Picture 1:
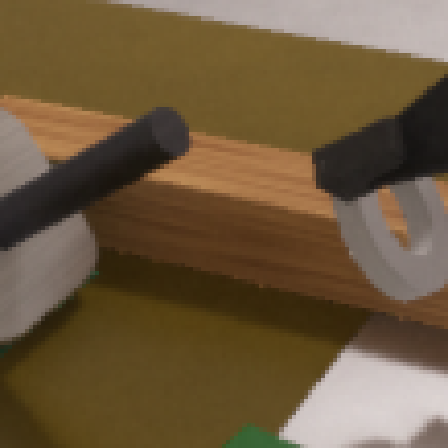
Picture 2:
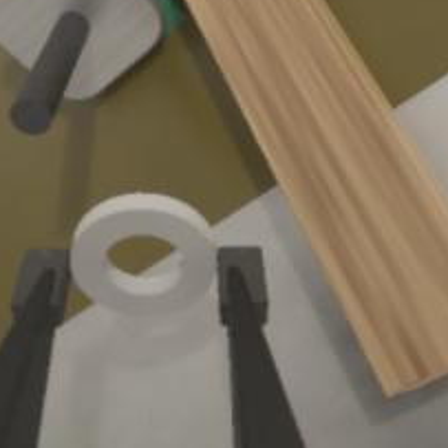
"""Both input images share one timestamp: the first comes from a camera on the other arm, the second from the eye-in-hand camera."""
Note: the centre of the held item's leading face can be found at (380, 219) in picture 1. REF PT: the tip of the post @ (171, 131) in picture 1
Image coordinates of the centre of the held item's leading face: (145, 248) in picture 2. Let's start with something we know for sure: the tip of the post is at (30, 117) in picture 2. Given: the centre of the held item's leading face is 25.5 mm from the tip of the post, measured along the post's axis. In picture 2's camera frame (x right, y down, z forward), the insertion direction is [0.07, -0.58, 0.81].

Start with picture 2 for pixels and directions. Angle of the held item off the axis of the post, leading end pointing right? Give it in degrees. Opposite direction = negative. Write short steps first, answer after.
Leading end at (145, 248)
10 mm back along its center line: (142, 278)
If it were straight, that would be at (140, 278)
The difference has a component of 2.6 px right
At about 4.3 px/mm, that's 2.6 / 4.3 = 0.6 mm
Its rear end leans asin(0.6 / 10) = 3° that way, so its leading end points left
Final answer: -3
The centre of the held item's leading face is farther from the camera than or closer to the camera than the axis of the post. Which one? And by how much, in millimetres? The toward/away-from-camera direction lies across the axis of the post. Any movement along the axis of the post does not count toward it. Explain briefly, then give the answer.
Picture 2: leading end at (145, 248), post at (30, 117)
Picture 1: leading end at (380, 219), post at (171, 131)
Let g be the gap along the axis, d the offset away from picture 2's camera, and s the offset to the right in picture 2
s ≈ 36.8 mm
In picture 2 it looks 17.2 mm out along the axis: 0.59 g + 0.8 d - 0.14 s = 17.2
In picture 1 it looks 27.9 mm out along the axis: 0.79 g - 0.51 d + 0.34 s = 27.9
Solving: g = 25.4 mm, d = 9.2 mm
Final answer: 9.2 mm farther
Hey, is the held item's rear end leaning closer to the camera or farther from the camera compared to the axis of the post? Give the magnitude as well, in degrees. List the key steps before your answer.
Leading end at (145, 248)
10 mm back along its center line: (142, 278)
If it were straight, that would be at (140, 278)
The difference has a component of 0.9 px closer to the camera
At about 3.09 px/mm, that's 0.9 / 3.09 = 0.3 mm
Its rear end leans asin(0.3 / 10) = 2° that way, so its leading end points farther from the camera
Final answer: 2 degrees closer
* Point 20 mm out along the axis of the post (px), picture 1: (242, 91)
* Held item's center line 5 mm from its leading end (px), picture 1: (401, 210)
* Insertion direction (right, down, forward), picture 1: [-0.75, 0.37, 0.54]
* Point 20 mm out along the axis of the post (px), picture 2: (8, 162)
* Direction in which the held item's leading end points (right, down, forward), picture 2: [0.00, -0.58, 0.82]
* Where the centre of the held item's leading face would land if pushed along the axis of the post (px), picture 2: (155, 184)
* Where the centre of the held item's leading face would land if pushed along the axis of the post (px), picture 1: (286, 261)
